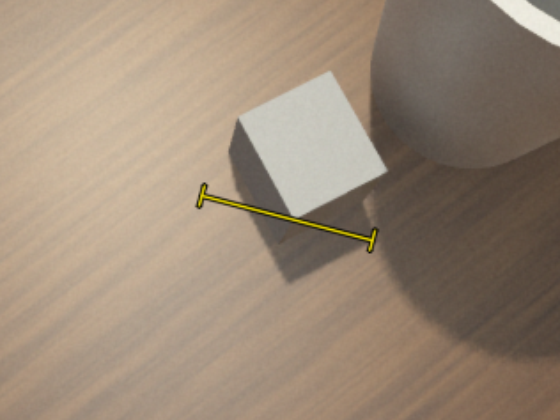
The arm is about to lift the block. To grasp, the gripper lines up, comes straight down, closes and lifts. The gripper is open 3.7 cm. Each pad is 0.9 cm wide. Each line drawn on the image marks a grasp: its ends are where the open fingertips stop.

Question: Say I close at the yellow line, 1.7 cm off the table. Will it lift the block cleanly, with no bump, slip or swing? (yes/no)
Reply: no
